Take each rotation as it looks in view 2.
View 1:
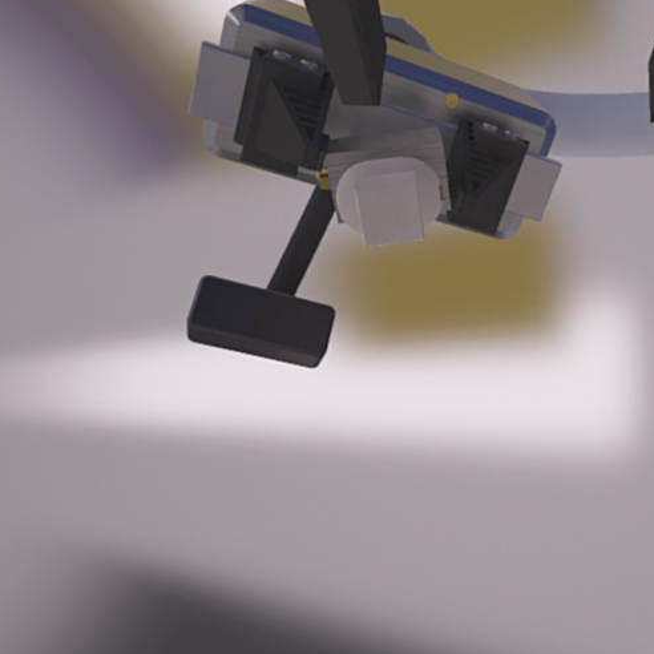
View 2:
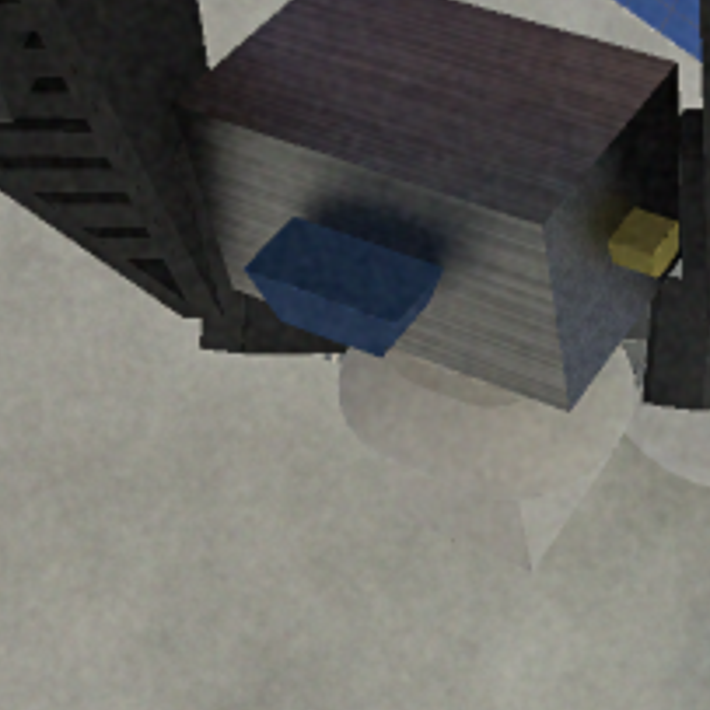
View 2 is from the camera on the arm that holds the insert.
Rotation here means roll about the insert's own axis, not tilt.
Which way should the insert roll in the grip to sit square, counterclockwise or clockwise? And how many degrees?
counterclockwise, 25.2 degrees
